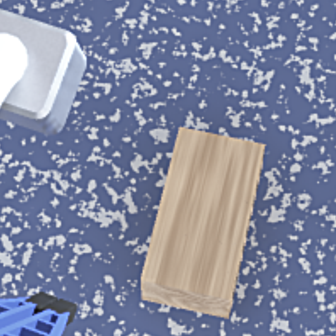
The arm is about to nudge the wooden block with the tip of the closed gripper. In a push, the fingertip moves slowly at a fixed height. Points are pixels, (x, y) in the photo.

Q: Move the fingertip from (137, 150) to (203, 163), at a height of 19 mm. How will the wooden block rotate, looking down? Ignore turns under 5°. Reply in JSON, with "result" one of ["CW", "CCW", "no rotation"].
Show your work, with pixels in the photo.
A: In the photo, it goes mostly right.
The center of mass is at (203, 221).
The push's line passes above the center of mass.
Pushing right, above the center of mass, turns it clockwise.
Answer: {"result": "CW"}
